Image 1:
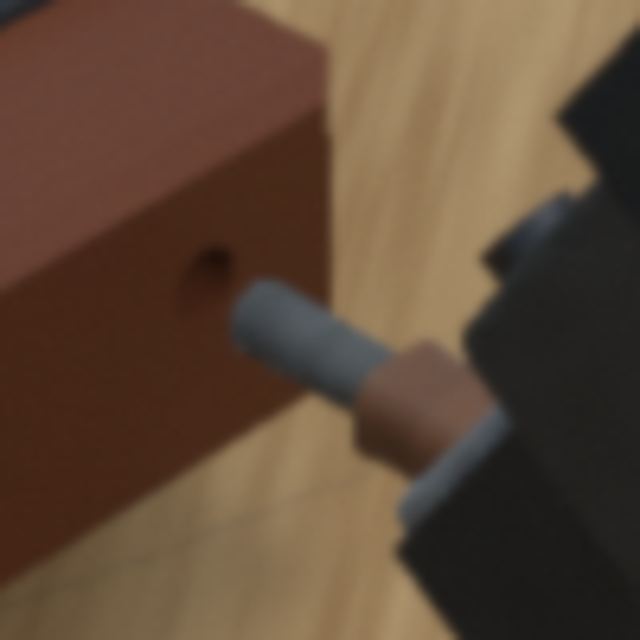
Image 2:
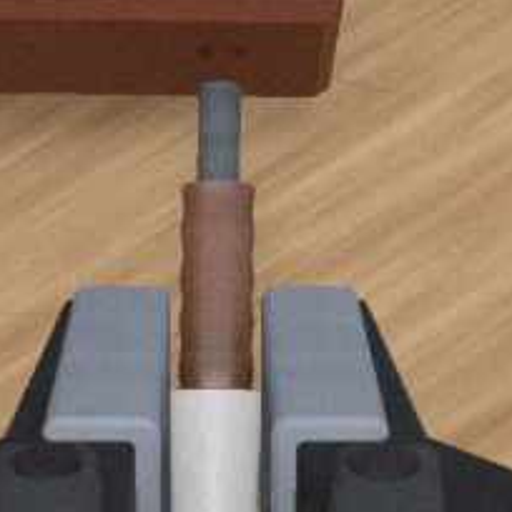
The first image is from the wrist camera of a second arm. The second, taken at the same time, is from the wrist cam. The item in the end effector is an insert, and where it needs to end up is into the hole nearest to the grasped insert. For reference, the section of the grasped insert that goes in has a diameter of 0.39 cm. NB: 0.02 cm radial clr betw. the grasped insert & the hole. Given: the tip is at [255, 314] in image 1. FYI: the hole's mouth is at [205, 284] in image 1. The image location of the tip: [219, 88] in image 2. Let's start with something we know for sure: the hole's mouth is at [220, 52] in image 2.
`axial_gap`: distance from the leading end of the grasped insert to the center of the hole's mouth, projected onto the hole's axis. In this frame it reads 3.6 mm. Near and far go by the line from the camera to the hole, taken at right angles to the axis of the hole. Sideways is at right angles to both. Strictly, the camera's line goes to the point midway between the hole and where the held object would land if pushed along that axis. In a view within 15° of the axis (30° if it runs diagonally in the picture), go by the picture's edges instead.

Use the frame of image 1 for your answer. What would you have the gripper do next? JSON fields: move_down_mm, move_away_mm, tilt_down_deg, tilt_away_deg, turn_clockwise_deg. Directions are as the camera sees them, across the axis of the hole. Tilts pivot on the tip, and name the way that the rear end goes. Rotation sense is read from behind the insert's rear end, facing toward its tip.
{"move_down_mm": 0.0, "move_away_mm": 0.0, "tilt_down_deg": 0, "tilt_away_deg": 0, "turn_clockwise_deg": 0}
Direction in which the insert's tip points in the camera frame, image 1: [-0.70, -0.28, 0.66]
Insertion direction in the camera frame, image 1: [-0.70, -0.28, 0.66]
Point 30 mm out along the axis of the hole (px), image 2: [215, 367]
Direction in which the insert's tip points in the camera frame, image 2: [0.01, -0.96, 0.29]
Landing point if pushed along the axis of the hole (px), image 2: [220, 52]
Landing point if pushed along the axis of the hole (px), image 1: [205, 284]
